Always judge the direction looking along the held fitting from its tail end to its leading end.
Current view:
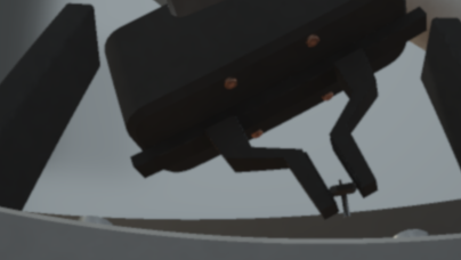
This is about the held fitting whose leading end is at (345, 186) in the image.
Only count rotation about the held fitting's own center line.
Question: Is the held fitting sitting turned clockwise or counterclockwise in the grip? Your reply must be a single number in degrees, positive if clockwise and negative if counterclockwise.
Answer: -19
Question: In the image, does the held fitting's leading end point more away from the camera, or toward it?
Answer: toward
